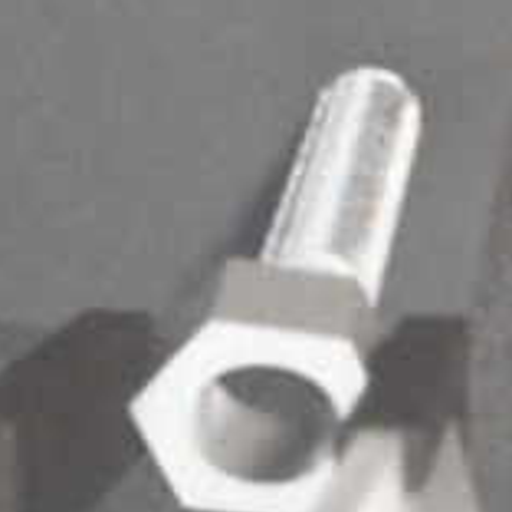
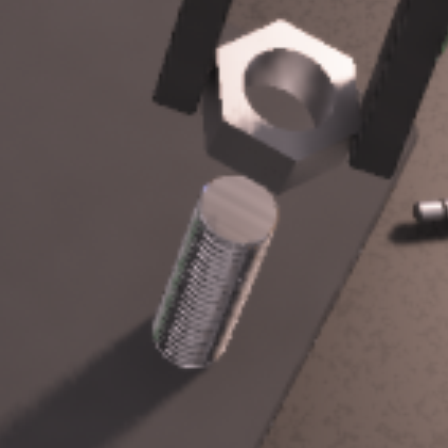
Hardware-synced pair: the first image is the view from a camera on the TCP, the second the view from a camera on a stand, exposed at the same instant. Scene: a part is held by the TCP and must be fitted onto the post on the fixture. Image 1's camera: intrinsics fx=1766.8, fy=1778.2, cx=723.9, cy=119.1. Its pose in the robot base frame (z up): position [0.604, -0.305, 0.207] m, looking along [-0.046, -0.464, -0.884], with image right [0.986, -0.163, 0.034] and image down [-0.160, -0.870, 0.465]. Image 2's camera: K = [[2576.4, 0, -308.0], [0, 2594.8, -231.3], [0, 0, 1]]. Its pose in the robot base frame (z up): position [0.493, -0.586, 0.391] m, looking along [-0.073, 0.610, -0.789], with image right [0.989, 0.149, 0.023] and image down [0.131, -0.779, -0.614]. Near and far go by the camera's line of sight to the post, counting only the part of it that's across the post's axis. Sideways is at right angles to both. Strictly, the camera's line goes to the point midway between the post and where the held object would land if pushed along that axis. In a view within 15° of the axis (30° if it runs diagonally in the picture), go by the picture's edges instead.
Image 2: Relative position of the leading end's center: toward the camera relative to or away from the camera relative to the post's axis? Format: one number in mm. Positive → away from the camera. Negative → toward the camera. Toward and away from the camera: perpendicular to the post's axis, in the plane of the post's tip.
5
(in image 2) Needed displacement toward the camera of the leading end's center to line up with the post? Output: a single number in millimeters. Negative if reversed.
5
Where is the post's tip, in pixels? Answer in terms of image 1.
(310, 306)
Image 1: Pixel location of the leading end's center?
(279, 354)
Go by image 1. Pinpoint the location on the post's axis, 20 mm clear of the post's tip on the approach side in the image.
(271, 432)
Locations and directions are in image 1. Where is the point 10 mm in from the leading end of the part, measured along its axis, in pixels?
(265, 424)
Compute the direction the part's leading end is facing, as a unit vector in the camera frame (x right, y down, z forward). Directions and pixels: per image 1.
[-0.10, -0.47, 0.88]
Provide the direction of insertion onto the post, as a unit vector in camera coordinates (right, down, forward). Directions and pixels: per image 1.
[-0.03, -0.47, 0.88]
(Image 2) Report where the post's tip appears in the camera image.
(238, 208)
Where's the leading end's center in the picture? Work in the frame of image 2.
(269, 125)
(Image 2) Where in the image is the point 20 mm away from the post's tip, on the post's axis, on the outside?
(266, 138)
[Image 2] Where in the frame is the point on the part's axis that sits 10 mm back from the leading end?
(288, 90)
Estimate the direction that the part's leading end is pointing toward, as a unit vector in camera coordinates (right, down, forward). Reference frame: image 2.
[-0.08, 0.59, 0.80]
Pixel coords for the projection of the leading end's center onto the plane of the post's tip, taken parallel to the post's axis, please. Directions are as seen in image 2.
(248, 179)
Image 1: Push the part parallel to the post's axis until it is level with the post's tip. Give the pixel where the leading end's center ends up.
(309, 261)
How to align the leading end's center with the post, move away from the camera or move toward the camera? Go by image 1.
Away
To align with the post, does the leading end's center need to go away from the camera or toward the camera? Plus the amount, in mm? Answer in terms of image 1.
Away, 5 mm
